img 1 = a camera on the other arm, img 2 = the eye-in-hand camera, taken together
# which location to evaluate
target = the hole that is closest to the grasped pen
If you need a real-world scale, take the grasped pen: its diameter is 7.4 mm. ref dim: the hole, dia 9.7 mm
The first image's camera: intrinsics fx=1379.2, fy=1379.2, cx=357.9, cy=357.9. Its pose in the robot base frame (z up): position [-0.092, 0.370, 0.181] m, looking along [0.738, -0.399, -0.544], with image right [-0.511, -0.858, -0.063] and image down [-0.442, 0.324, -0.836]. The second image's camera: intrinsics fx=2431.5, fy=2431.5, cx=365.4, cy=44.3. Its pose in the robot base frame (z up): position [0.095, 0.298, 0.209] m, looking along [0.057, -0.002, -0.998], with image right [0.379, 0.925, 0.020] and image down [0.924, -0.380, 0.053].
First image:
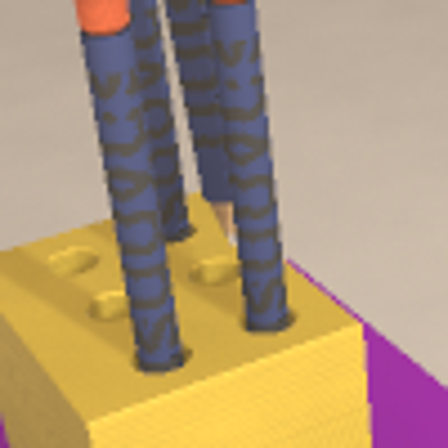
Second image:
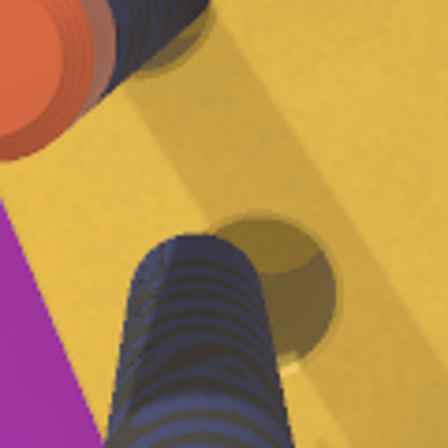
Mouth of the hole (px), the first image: (216, 272)
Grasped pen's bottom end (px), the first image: (233, 244)
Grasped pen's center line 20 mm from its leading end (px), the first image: (214, 143)
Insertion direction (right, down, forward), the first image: [0.06, 0.84, 0.54]
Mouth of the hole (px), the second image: (258, 295)
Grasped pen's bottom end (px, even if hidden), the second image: (195, 273)
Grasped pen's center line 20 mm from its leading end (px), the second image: (196, 328)
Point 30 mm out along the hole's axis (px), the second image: (244, 389)
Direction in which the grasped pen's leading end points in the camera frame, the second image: [-0.07, -0.05, 1.00]
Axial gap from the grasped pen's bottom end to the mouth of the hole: 6 mm
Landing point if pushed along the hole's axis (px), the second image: (200, 257)
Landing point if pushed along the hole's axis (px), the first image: (237, 275)

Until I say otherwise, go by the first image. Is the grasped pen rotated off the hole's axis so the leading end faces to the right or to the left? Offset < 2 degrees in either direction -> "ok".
Right

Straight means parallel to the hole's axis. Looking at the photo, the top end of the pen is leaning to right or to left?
left

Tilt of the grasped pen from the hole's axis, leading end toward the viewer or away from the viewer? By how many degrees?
0 degrees

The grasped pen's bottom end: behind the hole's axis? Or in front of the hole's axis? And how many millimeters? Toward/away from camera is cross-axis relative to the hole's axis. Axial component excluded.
2 mm in front

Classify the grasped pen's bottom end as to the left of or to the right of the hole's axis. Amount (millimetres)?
4 mm right

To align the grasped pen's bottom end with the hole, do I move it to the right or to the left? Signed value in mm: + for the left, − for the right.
+4

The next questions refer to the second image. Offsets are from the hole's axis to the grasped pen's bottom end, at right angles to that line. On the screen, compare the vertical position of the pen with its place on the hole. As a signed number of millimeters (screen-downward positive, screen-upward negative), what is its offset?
-2 mm

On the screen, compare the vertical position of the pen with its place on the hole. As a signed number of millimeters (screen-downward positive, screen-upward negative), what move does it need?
+2 mm
